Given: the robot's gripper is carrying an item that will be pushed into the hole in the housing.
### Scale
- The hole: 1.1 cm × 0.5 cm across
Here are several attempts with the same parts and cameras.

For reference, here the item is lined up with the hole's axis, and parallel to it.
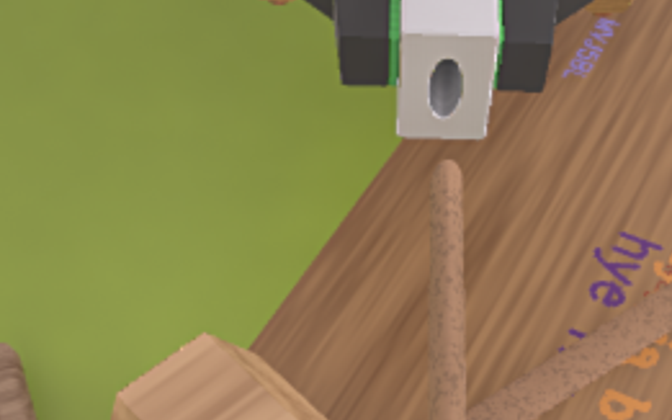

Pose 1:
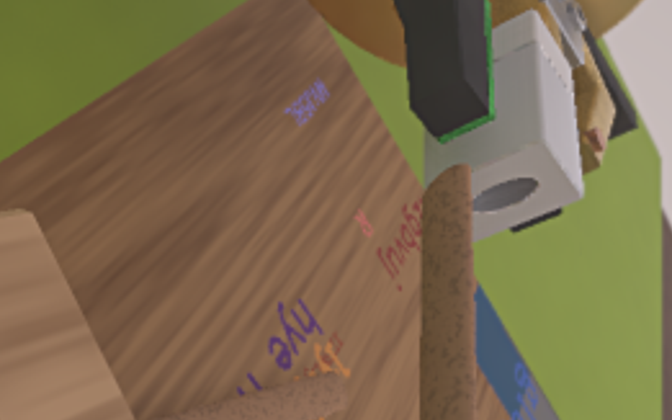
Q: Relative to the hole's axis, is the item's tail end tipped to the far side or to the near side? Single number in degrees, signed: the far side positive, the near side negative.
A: 0

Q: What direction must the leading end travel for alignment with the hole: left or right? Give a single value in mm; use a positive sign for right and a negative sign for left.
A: 8.3

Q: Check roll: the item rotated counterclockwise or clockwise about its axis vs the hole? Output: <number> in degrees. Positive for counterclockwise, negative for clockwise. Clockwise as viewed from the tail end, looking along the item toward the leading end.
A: 25
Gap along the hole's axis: 3.5 mm
